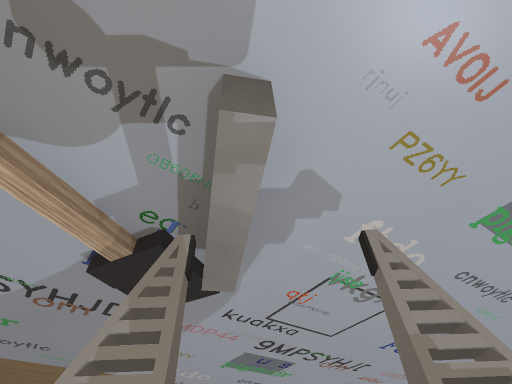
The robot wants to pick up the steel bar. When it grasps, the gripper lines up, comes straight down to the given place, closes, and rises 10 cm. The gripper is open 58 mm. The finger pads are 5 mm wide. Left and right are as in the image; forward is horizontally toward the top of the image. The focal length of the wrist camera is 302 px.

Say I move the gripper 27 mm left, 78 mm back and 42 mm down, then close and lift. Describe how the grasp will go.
It swings in the fingers, since they grip too far from its center of mass.
